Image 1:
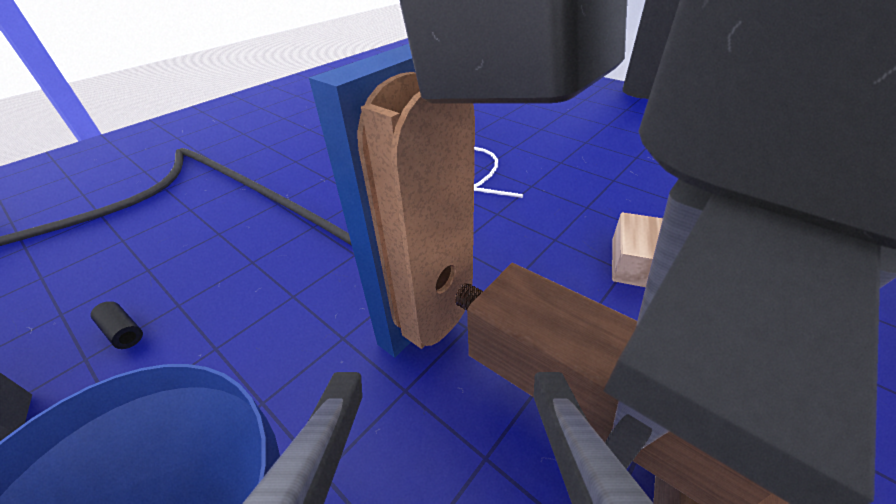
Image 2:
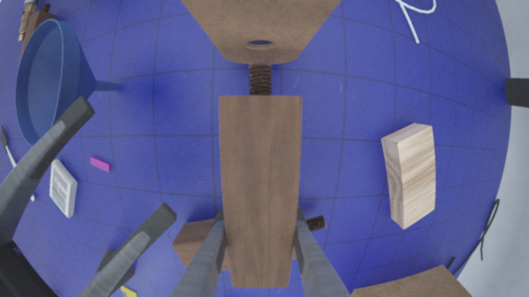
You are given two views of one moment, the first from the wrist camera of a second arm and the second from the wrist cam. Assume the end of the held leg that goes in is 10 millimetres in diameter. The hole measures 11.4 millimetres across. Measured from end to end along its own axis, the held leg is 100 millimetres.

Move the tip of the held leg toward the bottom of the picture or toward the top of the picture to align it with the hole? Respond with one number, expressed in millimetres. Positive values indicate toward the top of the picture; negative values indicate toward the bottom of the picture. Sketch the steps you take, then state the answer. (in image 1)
Leading end at (462, 293), hole at (446, 279)
Gap along the axis ≈ 8.0 mm
Pushed straight in, it lands at (446, 284)
Its miss has a component of 4.5 px toward the bottom of the picture
Scale that way ≈ 2.52 px/mm
Offset = 4.5 / 2.52 = 1.8 mm
Answer: 1.8
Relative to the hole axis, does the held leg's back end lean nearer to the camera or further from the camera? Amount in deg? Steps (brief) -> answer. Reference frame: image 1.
If it were straight, the held leg would be seen about 66° from end-on
It's seen about 64° from end-on
Its back end leans 66 - 64 = 2° nearer to the camera, so its leading end points further from the camera
Answer: nearer, 2°
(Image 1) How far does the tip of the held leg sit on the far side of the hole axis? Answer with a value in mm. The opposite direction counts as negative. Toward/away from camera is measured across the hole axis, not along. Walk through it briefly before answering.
Image 1: leading end at (462, 293), hole at (446, 279)
Image 2: leading end at (260, 65), hole at (260, 45)
Let g be the gap along the axis, d the offset away from image 1's camera, and s the offset downward in image 1
s ≈ 1.8 mm
In image 1 it looks 8.2 mm out along the axis: 0.89 g + 0.46 d = 8.2
In image 2 it looks 0.0 mm across the axis (right is positive): 0.58 d - 0.81 s = 0.0
Solving: g = 7.9 mm, d = 2.5 mm
Answer: 2.5
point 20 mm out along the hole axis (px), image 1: (487, 302)
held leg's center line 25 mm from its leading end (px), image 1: (517, 324)
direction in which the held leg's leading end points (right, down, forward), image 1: [-0.77, -0.38, 0.51]
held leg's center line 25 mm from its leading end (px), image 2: (260, 126)
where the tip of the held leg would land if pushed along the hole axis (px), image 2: (260, 47)
